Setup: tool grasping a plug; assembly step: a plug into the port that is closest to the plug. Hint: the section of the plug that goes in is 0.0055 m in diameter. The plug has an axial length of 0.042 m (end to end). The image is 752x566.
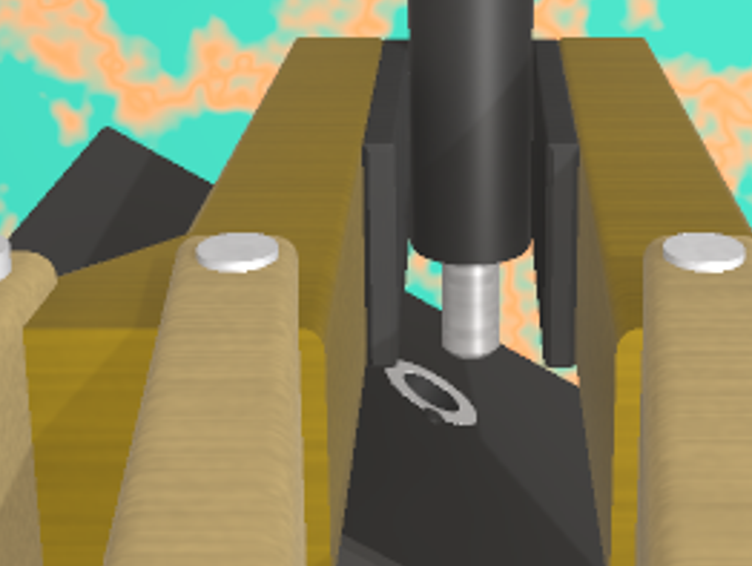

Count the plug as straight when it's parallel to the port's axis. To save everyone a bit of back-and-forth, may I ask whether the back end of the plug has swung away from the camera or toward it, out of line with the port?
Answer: Toward
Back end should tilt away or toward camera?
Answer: away
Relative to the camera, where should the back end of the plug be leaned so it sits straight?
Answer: Away from the camera
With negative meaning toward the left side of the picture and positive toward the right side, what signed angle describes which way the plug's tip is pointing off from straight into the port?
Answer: +29°
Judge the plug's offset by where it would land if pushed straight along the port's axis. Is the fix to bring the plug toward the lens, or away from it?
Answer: Toward the lens, 1.6 mm.
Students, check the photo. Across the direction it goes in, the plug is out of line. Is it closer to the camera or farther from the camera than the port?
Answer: Farther
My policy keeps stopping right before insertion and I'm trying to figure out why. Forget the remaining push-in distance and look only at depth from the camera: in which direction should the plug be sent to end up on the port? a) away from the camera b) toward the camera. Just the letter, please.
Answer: b
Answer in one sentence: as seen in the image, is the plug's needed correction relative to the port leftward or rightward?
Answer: Its needed correction is leftward.
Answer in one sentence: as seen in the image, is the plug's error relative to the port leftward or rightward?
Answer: Its error is rightward.
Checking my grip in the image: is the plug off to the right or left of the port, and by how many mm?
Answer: Right, 1.1 mm
